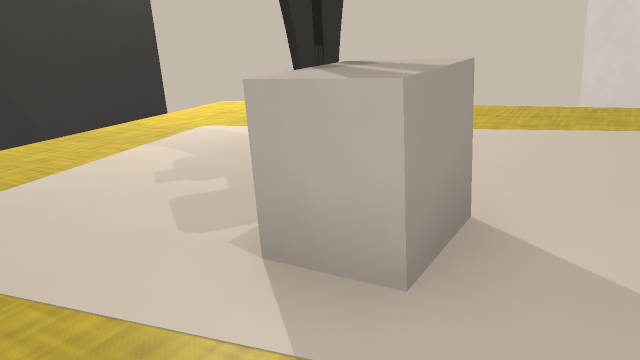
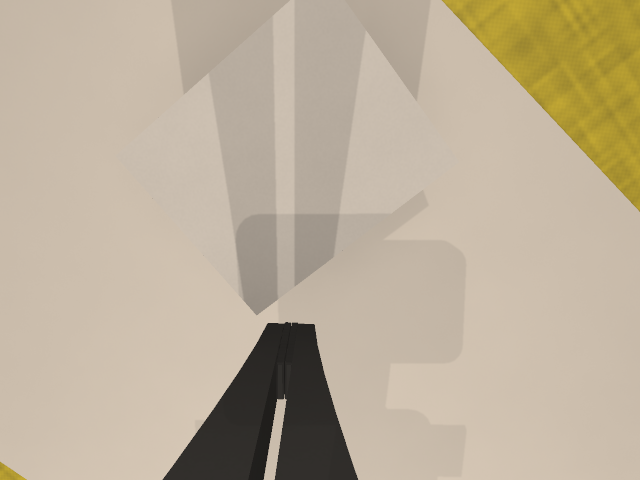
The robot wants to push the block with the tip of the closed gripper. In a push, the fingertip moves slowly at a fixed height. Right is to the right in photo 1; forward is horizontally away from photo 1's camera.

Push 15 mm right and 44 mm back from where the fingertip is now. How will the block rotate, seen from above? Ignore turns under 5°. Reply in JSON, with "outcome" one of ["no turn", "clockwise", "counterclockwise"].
{"outcome": "clockwise"}
